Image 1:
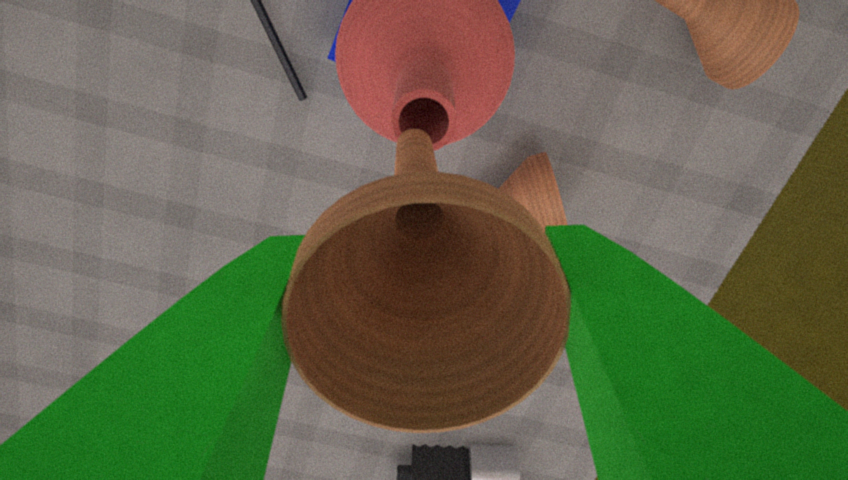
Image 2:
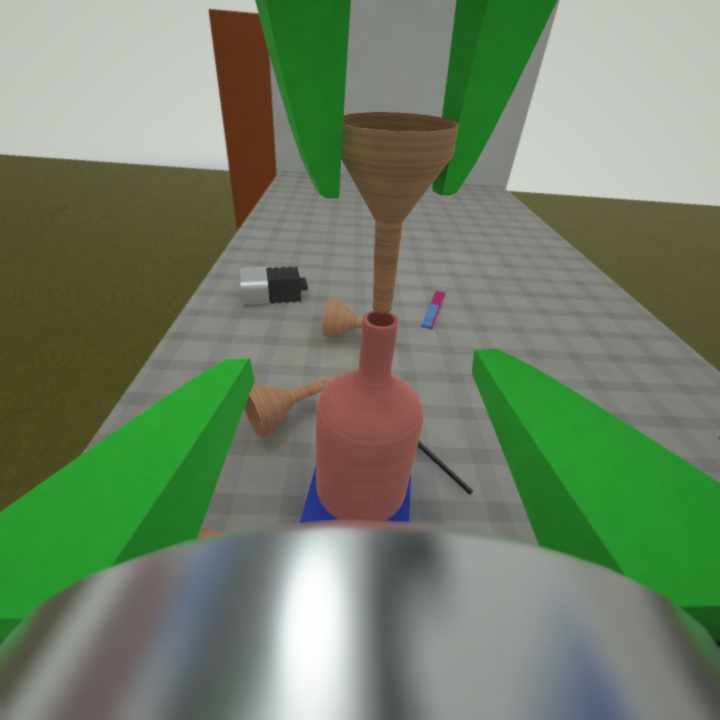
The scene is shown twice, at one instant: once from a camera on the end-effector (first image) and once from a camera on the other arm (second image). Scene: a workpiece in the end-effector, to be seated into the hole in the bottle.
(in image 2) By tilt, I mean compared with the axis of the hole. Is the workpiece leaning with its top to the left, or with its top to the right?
Top to the left
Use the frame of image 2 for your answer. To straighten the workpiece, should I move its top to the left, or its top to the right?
Top to the right
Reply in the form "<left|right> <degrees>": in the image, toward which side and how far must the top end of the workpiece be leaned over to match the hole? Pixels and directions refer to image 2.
right 2
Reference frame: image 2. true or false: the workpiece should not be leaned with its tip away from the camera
true
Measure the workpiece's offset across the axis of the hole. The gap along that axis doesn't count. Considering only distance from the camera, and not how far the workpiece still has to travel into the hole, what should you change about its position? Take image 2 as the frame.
Move it closer to the camera
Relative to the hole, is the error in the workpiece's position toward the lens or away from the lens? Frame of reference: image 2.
Away from the lens
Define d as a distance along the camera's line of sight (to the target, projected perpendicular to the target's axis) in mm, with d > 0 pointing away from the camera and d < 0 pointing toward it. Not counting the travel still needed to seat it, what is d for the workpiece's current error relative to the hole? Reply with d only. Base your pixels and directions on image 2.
6.7
